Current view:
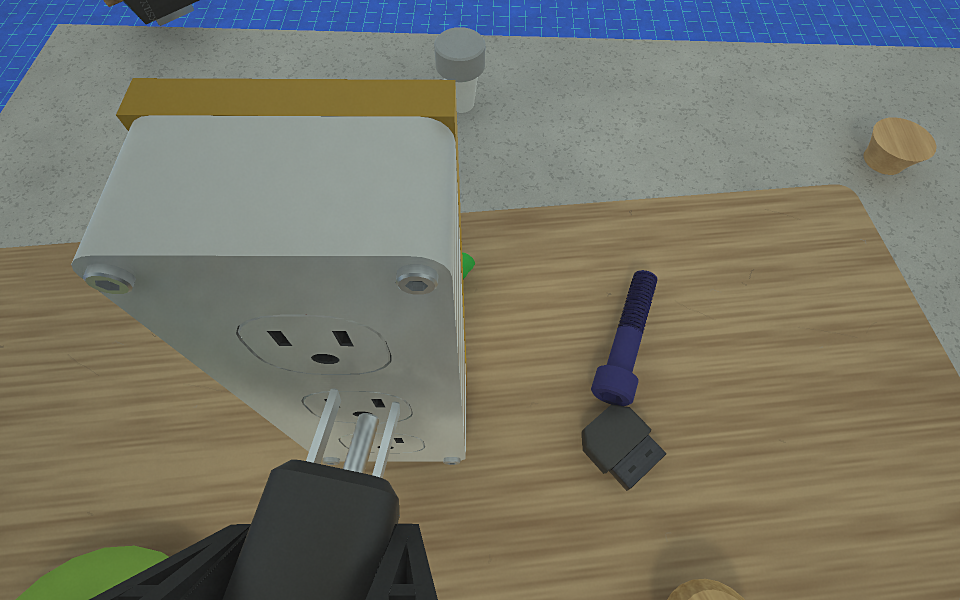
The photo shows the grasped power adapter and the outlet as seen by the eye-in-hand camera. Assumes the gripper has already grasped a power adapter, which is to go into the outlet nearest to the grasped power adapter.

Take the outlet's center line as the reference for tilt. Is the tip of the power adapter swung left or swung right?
It's swung right.

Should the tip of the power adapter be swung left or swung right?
It should be swung left.

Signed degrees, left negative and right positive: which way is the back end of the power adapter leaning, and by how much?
-11°

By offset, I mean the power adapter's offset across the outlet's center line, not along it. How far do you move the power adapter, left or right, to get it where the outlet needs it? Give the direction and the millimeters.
11.8 mm left

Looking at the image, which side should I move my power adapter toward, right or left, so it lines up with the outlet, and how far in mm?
Left, 11.8 mm

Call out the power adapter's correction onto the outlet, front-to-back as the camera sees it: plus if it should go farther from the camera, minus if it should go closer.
-6.0 mm

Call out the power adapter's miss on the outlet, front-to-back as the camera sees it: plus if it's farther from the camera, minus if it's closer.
+6.0 mm

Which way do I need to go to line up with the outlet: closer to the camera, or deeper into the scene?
Closer to the camera.
